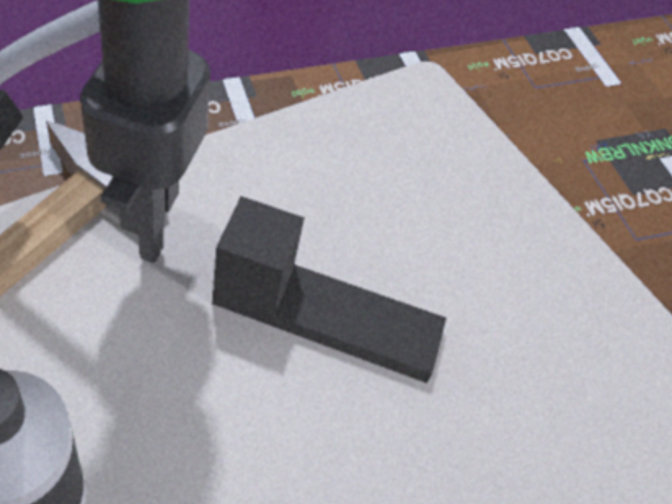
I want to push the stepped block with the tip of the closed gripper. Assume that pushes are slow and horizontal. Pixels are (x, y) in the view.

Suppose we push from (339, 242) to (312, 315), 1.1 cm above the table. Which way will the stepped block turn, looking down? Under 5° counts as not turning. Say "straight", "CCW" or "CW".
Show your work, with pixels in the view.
In the view, it goes mostly down.
The center of mass is at (291, 282). Projected to the push's height, it's at (289, 293).
The push's line passes right of the center of mass.
Pushing down, right of the center of mass, turns it clockwise.
Answer: CW
